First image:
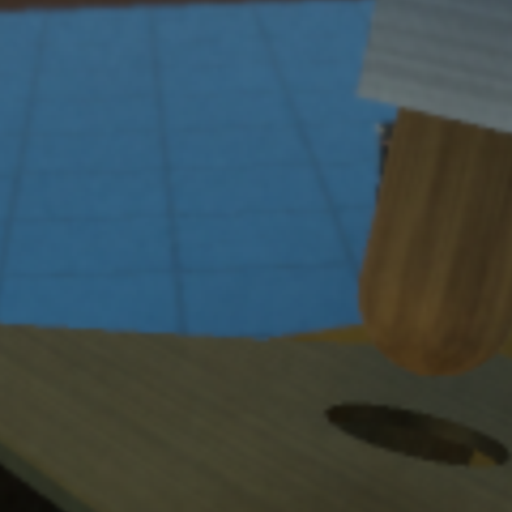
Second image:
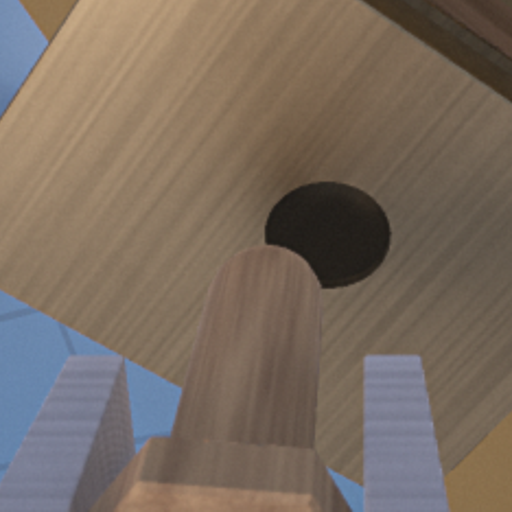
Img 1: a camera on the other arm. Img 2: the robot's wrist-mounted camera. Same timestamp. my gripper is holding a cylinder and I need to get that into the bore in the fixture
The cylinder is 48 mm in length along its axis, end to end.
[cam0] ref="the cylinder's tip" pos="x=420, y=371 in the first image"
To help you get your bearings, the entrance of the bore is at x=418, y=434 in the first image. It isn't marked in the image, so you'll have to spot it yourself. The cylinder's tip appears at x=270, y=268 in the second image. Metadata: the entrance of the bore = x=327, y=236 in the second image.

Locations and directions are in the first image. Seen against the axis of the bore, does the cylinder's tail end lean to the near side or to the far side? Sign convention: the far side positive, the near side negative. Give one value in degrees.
0

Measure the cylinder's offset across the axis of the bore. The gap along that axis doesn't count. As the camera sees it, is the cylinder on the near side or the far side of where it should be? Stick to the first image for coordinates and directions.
the near side

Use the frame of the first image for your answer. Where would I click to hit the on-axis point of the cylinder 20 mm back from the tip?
x=468, y=174

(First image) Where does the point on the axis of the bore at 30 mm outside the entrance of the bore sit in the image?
x=486, y=153

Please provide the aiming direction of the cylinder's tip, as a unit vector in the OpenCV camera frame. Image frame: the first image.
[-0.20, 0.98, 0.09]

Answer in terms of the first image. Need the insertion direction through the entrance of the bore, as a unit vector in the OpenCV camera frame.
[-0.20, 0.98, 0.09]

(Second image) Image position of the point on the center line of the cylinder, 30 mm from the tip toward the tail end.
x=243, y=438

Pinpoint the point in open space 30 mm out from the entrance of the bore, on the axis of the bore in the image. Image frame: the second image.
x=318, y=384

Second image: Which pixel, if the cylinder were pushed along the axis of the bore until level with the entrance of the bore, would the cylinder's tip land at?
x=275, y=235

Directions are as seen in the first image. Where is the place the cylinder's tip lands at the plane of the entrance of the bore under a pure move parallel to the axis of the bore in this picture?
x=400, y=449
